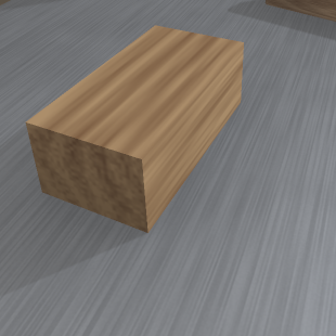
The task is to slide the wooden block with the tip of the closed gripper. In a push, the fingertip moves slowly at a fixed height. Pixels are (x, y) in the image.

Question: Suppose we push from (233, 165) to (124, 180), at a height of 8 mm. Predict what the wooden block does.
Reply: It slides, and turns clockwise by about 25° (seen from above).
